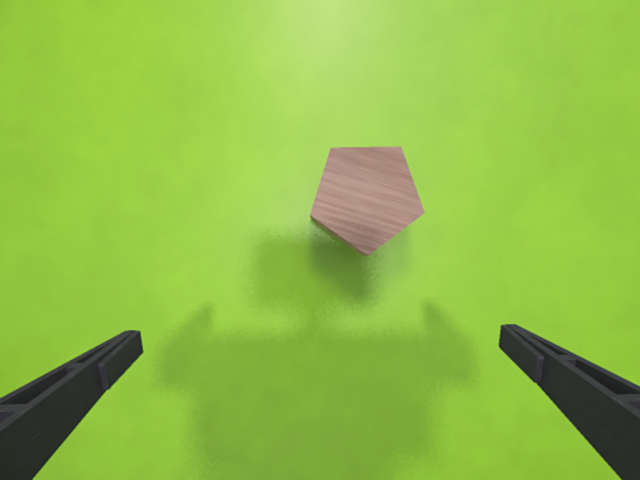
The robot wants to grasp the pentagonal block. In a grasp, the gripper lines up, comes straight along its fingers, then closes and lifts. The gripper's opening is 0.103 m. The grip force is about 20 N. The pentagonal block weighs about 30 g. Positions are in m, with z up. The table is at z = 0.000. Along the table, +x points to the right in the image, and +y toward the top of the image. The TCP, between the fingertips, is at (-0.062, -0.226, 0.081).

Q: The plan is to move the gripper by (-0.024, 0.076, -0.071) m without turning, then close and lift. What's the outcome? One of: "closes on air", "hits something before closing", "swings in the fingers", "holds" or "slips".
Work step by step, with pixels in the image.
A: Open fingertips: (174, 154) and (374, 151)
Their height above the table: 0.010 m
Way in: a finger hits the pentagonal block at (384, 157).
Answer: hits something before closing
